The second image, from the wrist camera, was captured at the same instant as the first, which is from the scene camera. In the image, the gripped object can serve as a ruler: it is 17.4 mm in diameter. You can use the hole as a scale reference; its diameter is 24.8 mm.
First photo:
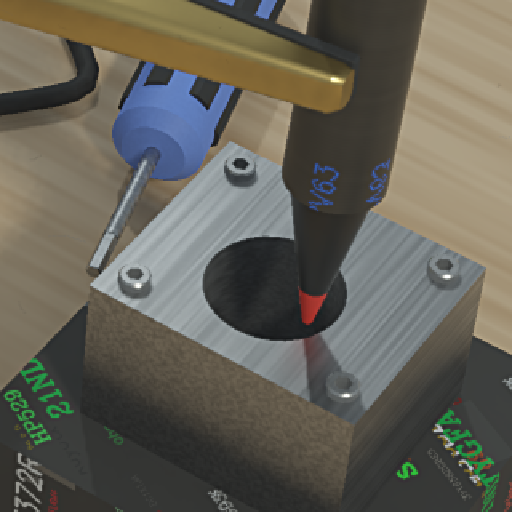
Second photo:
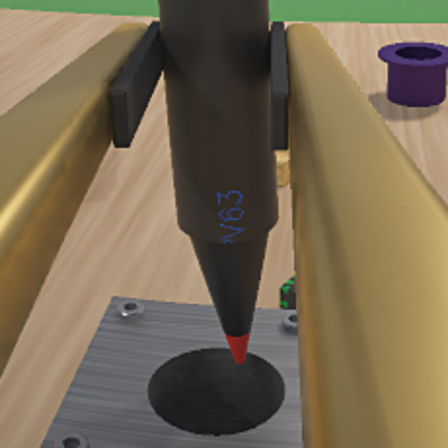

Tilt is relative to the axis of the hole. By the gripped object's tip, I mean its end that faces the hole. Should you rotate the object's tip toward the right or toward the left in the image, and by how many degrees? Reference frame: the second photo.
Toward the left, 2°
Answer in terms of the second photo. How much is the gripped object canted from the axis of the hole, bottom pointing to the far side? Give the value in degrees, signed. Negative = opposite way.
-1
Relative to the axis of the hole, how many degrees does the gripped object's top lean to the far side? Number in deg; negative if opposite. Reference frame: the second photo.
+1
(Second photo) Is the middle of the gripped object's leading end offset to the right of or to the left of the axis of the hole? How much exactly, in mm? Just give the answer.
right, 4.6 mm
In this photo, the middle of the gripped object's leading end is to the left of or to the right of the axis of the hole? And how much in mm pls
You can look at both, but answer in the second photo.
right, 4.6 mm
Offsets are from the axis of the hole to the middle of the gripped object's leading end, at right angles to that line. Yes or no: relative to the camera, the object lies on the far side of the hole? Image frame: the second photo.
Yes
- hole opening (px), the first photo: [274, 287]
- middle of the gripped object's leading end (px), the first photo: [307, 320]
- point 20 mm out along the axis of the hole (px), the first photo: [286, 204]
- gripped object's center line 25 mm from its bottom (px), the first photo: [328, 212]
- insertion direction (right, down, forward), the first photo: [-0.02, 0.74, 0.67]
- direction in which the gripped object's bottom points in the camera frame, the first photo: [-0.06, 0.76, 0.65]
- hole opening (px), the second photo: [216, 389]
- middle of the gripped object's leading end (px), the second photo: [239, 361]
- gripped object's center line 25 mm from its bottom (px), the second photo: [231, 255]
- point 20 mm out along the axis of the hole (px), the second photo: [212, 305]
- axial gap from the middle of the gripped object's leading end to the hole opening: 0.2 mm
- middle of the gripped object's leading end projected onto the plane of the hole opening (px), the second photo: [240, 361]
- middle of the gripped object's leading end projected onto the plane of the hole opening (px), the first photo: [307, 321]
